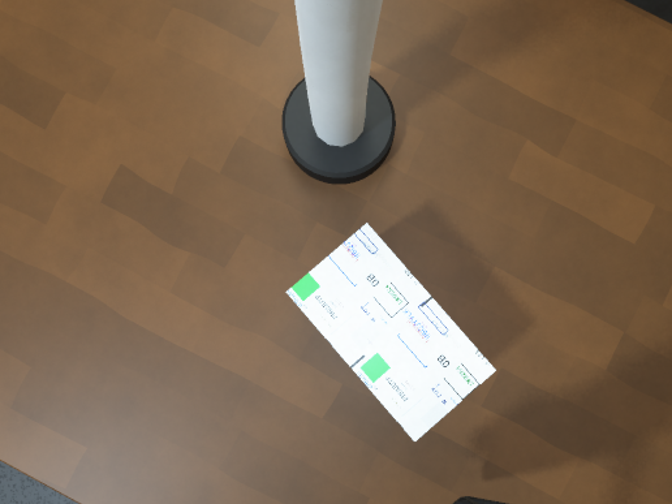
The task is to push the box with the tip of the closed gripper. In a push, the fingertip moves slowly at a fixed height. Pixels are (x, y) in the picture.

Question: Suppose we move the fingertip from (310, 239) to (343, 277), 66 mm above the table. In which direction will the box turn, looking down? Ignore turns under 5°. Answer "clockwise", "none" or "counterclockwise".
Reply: none
